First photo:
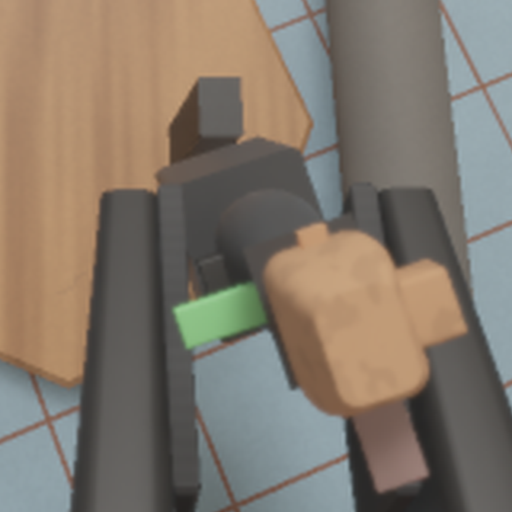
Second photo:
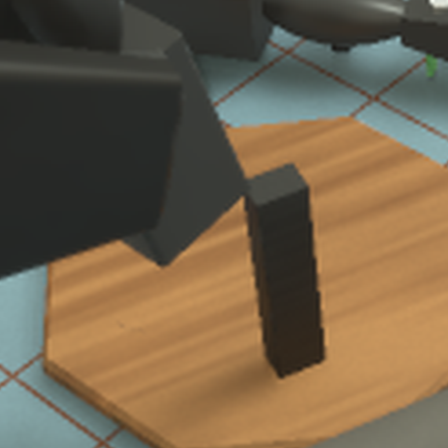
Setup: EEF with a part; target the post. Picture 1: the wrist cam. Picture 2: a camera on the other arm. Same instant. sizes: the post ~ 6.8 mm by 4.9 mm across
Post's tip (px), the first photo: (220, 105)
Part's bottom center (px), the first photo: (229, 217)
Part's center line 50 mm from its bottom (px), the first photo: (306, 287)
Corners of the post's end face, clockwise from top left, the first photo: (197, 76), (241, 76), (244, 136), (200, 136)
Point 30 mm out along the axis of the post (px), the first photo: (268, 41)
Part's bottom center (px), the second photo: (175, 208)
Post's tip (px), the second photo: (274, 183)
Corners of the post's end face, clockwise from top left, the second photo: (240, 181), (292, 161), (309, 186), (257, 206)
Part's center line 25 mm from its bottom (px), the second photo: (96, 51)
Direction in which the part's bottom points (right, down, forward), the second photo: [0.31, 0.60, 0.73]
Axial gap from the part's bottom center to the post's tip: 2.0 mm
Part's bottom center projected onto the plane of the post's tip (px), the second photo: (178, 220)
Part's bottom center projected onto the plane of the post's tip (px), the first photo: (227, 219)
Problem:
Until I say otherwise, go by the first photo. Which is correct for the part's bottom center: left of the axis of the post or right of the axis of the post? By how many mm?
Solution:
Right, 0.2 mm
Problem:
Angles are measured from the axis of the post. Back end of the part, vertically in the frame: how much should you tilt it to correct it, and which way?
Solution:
12.2°, up
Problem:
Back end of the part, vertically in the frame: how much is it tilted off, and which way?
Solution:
12.2°, down
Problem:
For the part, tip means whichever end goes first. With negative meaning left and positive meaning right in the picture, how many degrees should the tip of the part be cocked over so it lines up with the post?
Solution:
-2.7°
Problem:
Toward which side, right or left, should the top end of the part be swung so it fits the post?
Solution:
right
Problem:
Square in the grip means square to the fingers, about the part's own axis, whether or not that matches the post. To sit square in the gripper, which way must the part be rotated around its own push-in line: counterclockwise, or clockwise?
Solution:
It must be rotated clockwise, by 17.6 degrees.
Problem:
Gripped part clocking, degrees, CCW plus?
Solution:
+17.6°
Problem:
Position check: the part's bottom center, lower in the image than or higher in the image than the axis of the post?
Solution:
Lower
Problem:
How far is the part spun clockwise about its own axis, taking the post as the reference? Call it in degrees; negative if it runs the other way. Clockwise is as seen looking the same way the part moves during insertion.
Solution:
-17.7
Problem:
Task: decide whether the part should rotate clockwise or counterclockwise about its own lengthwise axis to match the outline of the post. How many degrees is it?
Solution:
Clockwise, 17.7 deg
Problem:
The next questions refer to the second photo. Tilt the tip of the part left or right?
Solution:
Left
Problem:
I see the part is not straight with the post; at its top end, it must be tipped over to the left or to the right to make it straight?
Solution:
It must be tipped to the right.
